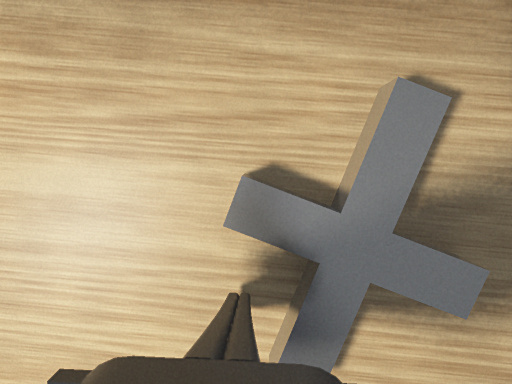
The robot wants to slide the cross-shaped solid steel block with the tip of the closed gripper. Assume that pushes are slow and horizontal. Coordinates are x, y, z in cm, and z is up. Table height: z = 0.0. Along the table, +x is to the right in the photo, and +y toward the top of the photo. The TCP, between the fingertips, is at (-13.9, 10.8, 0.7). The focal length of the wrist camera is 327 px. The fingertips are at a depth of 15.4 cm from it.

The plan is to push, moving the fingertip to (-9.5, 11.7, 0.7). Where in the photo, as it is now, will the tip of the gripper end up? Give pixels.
(332, 287)

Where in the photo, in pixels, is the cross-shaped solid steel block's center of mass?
(349, 242)

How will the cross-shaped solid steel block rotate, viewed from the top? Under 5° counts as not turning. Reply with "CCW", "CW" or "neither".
CCW

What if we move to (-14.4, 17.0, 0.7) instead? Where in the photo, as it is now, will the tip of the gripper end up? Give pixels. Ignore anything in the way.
(227, 173)

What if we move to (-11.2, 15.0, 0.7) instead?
(297, 218)

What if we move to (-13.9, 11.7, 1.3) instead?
(237, 290)
